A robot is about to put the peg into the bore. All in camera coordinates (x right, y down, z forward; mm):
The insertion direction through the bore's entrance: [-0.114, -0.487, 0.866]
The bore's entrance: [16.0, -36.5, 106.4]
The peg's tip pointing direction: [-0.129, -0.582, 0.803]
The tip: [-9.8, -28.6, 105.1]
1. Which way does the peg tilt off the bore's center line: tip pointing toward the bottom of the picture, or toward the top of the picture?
Up
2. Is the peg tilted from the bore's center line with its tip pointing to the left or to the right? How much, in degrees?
Left, 1°
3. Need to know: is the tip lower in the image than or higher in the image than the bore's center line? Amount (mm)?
Lower, 6.2 mm
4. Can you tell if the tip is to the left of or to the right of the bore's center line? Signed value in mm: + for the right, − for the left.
-26.2
